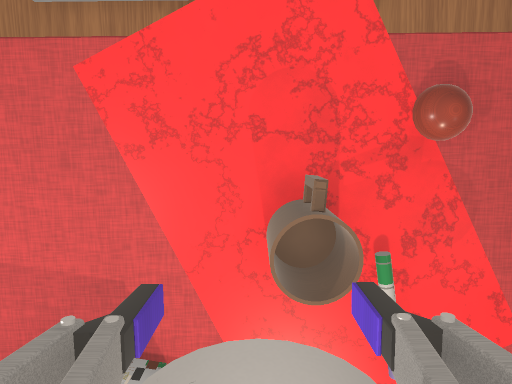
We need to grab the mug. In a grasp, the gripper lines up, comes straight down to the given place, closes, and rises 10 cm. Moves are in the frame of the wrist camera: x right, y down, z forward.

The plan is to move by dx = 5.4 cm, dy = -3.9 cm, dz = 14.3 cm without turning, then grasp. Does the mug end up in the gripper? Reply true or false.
true

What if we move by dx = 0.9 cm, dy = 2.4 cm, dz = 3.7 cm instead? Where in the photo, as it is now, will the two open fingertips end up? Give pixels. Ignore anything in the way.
(196, 320) and (348, 319)

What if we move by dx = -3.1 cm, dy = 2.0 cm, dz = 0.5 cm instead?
(102, 337) and (283, 336)

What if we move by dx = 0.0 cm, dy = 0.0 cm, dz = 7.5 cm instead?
(193, 265) and (321, 264)
